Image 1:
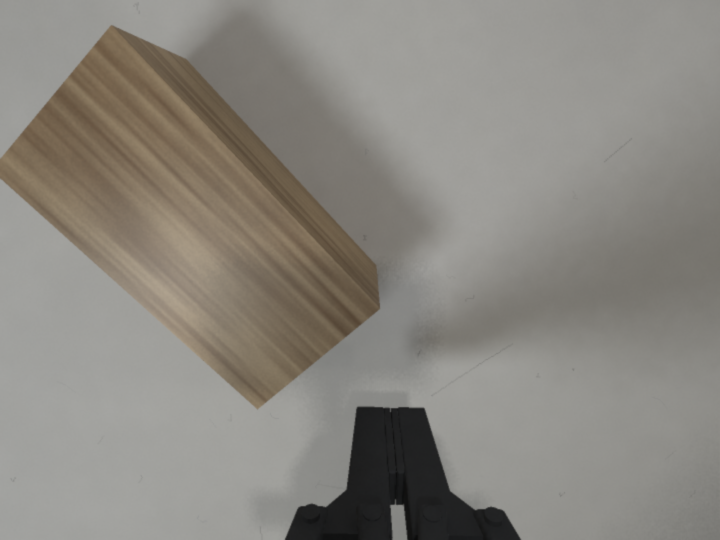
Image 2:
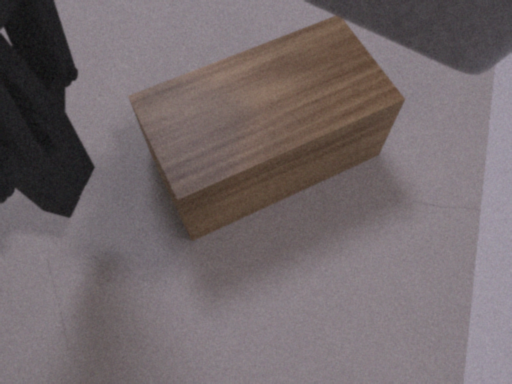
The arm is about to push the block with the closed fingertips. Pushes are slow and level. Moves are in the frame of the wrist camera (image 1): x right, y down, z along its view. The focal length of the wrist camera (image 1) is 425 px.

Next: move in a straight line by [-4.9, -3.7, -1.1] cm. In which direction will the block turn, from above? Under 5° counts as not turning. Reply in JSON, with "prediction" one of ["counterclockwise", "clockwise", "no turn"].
{"prediction": "clockwise"}

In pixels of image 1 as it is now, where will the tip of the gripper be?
[245, 322]

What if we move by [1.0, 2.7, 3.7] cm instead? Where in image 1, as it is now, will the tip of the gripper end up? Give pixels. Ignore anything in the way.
[406, 453]

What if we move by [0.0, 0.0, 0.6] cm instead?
[389, 416]

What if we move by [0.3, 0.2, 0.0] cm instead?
[397, 428]

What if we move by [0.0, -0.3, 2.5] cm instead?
[385, 392]

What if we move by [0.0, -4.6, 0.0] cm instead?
[390, 294]
